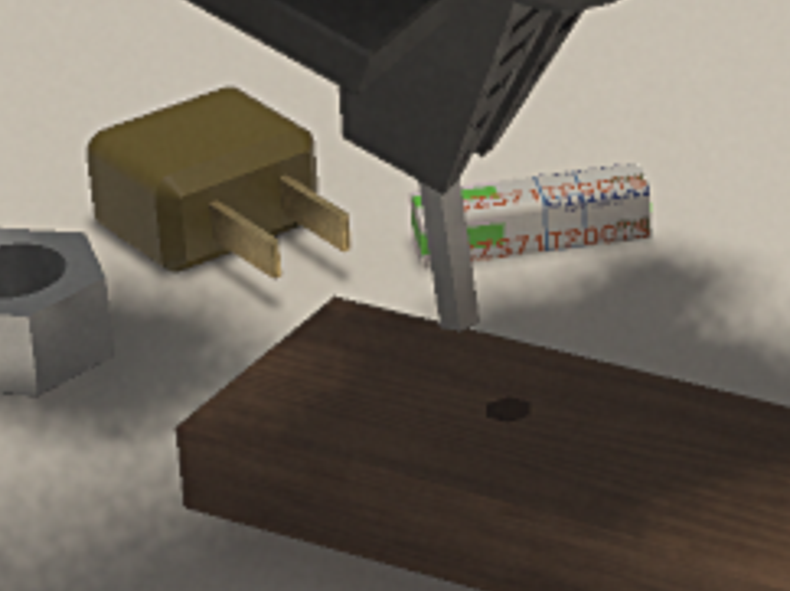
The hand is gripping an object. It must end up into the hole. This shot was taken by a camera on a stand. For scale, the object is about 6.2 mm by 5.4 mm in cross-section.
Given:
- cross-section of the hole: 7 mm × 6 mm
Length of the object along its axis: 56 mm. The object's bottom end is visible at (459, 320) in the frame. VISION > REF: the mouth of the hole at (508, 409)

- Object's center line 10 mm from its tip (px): (450, 259)
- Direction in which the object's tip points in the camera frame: [0.06, 0.84, 0.54]
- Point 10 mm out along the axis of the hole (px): (504, 346)
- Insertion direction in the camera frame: [0.01, 0.89, 0.46]
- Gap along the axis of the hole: 14 mm
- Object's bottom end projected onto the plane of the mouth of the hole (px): (465, 412)
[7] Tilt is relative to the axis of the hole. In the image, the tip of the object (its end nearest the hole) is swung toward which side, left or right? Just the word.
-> right
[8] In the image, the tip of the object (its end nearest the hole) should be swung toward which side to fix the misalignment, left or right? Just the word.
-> left
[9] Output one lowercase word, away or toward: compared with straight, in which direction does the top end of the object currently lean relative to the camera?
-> toward
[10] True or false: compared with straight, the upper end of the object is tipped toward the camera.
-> True
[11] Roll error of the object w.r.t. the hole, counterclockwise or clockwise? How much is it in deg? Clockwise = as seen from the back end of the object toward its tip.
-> Unclear from this view: probably between 10° clockwise and 22° counterclockwise. I'd look again from closer, or from another side.
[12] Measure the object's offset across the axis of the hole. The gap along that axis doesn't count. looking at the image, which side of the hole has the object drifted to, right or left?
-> left
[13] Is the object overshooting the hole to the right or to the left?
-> left
